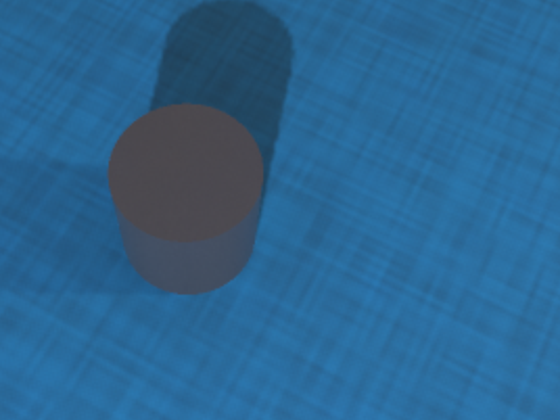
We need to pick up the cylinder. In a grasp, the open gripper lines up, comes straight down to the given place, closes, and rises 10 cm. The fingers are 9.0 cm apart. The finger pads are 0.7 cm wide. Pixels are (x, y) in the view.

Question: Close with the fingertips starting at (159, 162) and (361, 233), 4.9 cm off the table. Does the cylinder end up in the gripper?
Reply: No
